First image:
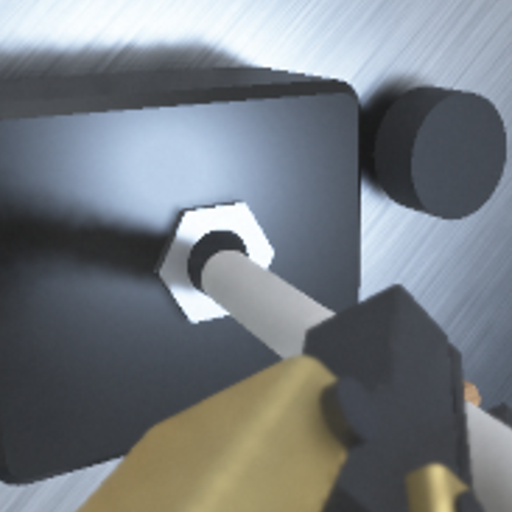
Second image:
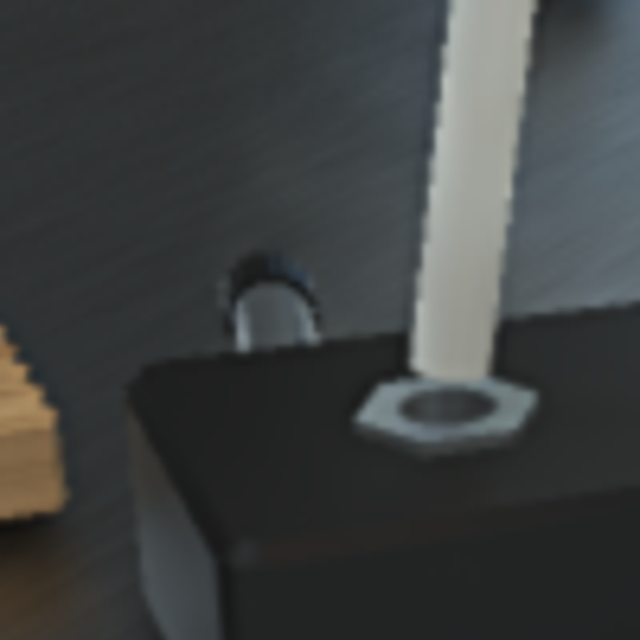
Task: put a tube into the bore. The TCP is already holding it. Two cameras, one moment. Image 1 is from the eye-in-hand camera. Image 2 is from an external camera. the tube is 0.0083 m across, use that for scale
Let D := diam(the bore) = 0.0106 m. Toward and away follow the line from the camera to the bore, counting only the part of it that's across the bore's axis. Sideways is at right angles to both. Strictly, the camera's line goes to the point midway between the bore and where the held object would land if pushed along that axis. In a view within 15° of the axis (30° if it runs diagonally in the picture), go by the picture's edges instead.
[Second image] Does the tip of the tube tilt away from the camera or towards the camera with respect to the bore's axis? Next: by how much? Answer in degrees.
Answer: Towards, 1°

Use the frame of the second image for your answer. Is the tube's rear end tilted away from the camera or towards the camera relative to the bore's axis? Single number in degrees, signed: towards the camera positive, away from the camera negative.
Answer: -1

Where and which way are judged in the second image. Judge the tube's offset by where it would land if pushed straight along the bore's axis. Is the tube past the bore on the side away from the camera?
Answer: Yes

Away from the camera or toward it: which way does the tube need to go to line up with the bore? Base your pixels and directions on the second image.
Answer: toward

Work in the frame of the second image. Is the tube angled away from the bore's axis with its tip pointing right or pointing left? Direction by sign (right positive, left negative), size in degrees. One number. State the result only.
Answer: -9

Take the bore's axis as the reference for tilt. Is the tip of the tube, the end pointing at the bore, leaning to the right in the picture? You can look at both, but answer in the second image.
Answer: No
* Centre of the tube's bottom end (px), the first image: (227, 277)
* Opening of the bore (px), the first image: (218, 262)
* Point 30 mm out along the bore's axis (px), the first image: (330, 316)
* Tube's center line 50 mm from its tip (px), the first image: (386, 393)
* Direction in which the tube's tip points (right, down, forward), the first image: [-0.47, -0.29, 0.83]
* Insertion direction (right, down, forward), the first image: [-0.60, -0.28, 0.75]
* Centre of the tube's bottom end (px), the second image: (449, 367)
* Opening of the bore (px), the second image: (448, 406)
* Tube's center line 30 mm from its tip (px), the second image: (480, 103)
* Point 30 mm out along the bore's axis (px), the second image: (431, 143)
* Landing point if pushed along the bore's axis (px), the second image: (452, 401)
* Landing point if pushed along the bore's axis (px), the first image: (214, 270)
